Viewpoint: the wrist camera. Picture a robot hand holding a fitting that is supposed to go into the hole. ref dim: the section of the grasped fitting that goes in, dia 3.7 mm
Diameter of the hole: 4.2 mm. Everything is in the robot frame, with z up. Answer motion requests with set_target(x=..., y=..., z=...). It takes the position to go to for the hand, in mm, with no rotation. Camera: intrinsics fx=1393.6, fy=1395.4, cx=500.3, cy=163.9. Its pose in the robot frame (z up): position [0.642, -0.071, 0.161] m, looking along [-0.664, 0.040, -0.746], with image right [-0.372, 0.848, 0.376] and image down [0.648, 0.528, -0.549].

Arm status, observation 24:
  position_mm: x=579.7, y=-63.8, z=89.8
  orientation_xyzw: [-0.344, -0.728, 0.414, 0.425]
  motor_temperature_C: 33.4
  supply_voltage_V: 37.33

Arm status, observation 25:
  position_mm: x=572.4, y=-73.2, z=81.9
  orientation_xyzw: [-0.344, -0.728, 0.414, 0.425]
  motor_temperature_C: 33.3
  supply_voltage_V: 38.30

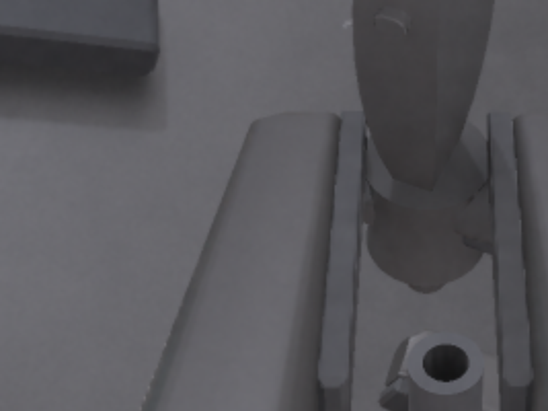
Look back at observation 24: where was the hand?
x=579.7, y=-63.8, z=89.8
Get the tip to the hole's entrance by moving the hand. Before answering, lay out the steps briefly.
Now at x=572.4, y=-73.2, z=81.9
Move by x=-0.4, y=5.9, z=-10.2
x: 572.4 - 0.4 = 572.0
y: -73.2 + 5.9 = -67.3
z: 81.9 - 10.2 = 71.7
Answer: set_target(x=572.0, y=-67.3, z=71.7)
